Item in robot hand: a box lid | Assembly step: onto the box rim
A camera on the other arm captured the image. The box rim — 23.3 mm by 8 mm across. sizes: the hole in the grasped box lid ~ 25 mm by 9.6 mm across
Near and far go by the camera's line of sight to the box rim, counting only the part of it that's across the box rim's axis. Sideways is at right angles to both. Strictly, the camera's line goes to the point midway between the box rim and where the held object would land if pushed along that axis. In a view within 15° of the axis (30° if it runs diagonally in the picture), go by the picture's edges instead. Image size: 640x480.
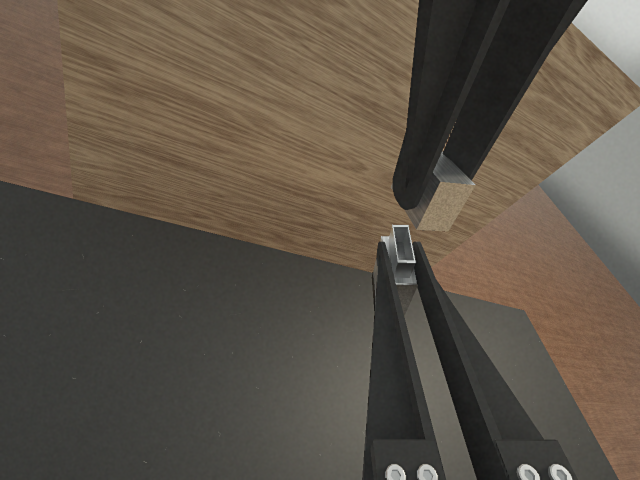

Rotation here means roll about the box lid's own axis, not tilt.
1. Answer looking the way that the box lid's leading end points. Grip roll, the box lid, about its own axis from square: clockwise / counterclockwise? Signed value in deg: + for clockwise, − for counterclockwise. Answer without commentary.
10.2
